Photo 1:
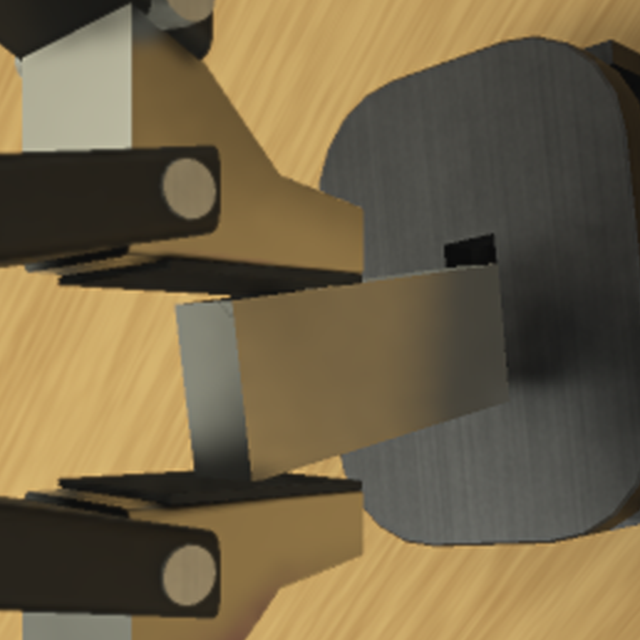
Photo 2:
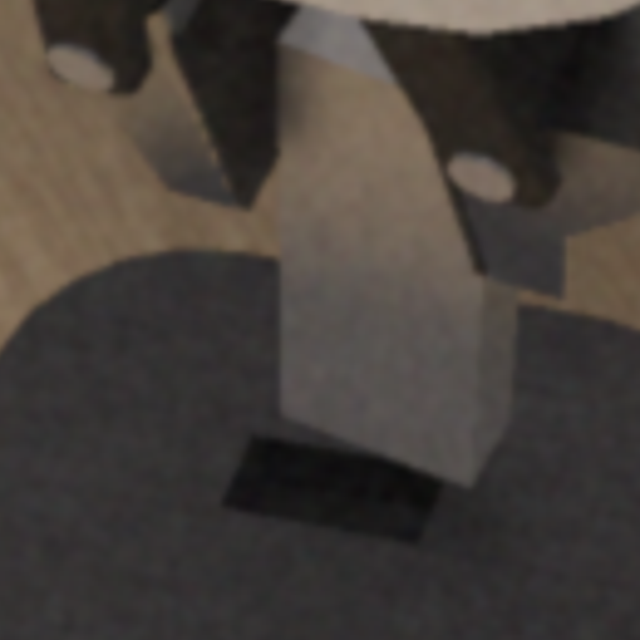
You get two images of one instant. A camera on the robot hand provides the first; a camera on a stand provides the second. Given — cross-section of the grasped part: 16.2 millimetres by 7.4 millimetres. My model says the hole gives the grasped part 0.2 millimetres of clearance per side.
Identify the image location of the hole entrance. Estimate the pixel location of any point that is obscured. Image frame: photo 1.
[474, 304]
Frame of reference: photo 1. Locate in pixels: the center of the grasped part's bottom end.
[477, 334]
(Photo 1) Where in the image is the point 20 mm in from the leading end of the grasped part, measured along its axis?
[373, 357]
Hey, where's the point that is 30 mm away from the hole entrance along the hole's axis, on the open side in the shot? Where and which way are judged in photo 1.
[311, 289]
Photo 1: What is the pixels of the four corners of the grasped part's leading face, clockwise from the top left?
[445, 268], [497, 264], [509, 401], [457, 400]
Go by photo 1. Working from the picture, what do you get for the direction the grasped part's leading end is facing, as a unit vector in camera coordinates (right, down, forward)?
[0.60, -0.15, 0.78]
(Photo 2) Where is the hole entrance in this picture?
[334, 488]
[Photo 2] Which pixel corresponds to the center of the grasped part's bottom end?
[395, 417]
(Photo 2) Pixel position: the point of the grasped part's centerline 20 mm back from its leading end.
[401, 257]
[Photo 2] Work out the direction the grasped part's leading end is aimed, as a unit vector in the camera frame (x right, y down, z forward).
[-0.19, 0.58, 0.79]
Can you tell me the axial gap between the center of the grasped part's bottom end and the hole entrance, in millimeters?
5.7
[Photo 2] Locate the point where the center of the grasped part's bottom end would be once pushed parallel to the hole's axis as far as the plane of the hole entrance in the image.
[404, 462]
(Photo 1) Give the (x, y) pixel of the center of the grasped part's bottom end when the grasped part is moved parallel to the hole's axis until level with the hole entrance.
[503, 335]
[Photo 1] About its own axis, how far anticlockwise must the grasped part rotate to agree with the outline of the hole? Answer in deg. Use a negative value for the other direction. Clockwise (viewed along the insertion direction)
7
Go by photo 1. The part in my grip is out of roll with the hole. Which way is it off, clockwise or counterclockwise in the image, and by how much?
Clockwise, by 7°.
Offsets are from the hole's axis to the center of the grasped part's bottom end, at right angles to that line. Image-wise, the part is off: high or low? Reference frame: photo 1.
Low
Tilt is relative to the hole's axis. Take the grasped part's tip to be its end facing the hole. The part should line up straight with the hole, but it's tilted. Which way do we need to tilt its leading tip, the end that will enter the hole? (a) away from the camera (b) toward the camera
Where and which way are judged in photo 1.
b
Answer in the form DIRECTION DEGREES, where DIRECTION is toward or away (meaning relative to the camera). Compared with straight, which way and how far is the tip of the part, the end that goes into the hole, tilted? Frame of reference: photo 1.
away 2
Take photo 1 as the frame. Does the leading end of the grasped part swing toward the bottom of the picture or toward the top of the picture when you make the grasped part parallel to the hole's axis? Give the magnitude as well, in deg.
9° down
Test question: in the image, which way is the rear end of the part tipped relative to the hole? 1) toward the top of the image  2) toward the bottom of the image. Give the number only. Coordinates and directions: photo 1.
2
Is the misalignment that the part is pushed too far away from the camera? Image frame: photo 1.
No
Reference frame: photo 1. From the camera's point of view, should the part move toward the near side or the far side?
Toward the far side.
